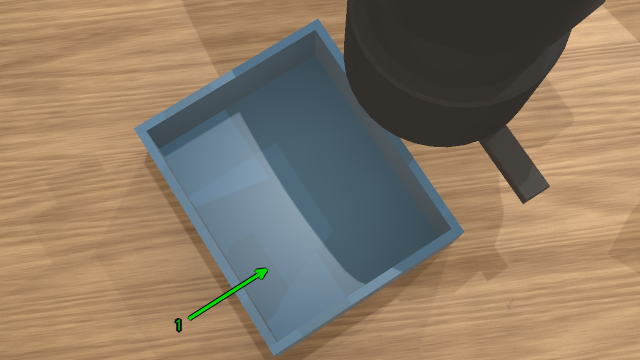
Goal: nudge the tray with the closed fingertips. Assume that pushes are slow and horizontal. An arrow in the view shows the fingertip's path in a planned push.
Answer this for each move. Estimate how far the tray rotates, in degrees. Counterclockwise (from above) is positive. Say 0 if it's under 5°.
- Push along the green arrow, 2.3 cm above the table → 8
